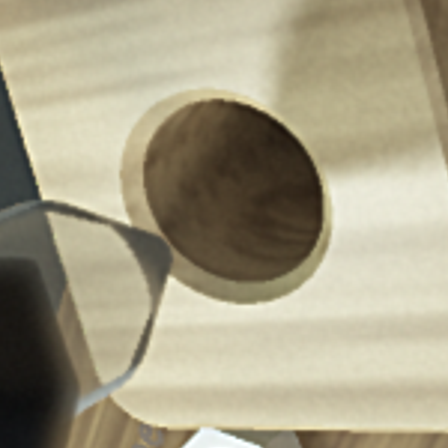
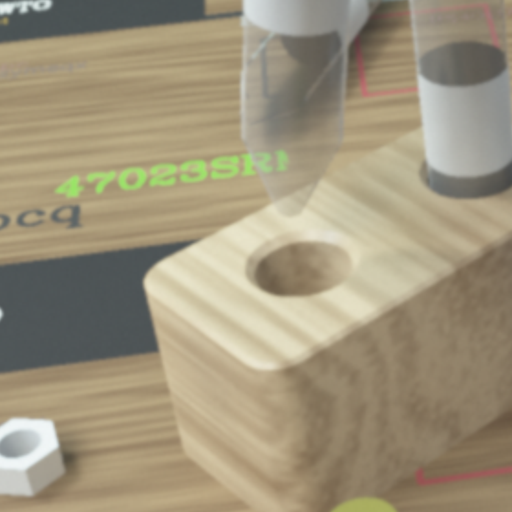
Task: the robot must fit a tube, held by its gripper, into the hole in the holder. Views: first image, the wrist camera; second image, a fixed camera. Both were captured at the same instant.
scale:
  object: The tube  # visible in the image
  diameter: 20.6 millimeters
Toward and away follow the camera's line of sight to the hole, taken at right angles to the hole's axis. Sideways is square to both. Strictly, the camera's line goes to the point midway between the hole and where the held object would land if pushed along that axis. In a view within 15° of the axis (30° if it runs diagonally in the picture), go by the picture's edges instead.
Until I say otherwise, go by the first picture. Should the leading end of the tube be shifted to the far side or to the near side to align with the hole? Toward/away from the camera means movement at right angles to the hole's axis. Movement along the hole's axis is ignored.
Near side
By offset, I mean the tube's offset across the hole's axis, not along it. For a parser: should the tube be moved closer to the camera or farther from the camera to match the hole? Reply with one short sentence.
It should be moved closer to the camera.
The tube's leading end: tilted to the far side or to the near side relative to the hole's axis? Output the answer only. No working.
Far side
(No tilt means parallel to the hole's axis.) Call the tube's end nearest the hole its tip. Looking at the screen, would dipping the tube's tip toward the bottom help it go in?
No
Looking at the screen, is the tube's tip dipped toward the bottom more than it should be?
Yes
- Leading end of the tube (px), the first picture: (149, 256)
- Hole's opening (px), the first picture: (221, 198)
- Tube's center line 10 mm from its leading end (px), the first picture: (100, 280)
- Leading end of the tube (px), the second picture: (289, 210)
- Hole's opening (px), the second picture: (302, 262)
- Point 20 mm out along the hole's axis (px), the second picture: (290, 186)
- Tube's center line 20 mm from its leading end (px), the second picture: (292, 130)
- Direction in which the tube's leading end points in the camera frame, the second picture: [-0.14, 0.82, 0.56]
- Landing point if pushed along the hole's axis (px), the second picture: (298, 263)
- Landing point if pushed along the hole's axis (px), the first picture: (221, 206)
